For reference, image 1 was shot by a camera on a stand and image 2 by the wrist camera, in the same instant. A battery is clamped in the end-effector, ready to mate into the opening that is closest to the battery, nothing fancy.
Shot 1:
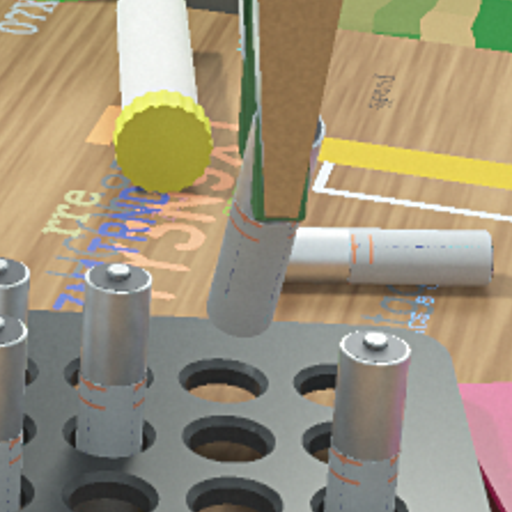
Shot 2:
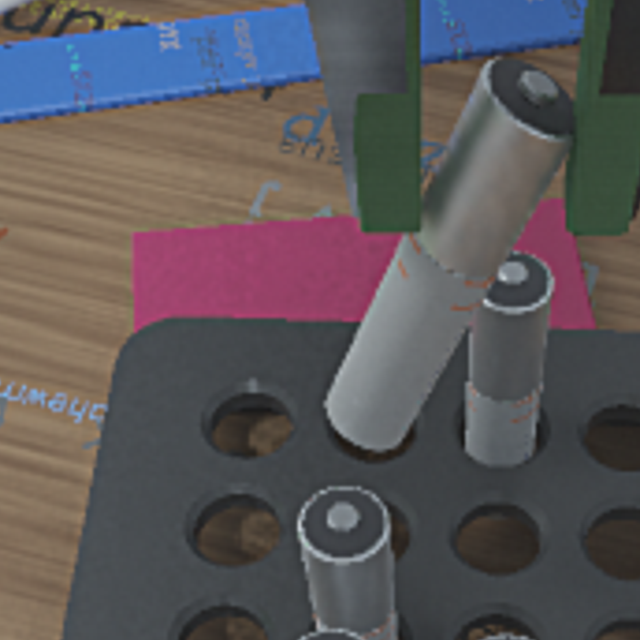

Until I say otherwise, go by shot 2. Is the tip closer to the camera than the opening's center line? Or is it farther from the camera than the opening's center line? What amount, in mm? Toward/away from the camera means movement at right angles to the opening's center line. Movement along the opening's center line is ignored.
closer, 0.1 mm
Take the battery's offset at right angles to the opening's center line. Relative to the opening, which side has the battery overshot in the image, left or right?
Right
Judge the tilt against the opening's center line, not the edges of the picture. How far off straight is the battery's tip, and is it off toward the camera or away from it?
2°, toward the camera
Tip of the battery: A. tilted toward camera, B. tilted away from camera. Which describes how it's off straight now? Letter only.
A
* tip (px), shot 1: [239, 312]
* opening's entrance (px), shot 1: [228, 438]
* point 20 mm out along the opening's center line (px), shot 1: [237, 326]
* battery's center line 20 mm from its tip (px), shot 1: [261, 230]
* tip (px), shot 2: [364, 418]
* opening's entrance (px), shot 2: [367, 528]
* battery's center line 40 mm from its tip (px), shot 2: [514, 133]
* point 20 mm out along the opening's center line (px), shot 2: [358, 434]
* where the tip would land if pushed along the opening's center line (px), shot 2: [374, 528]
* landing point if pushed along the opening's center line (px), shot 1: [229, 441]
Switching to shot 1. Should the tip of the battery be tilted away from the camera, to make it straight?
No
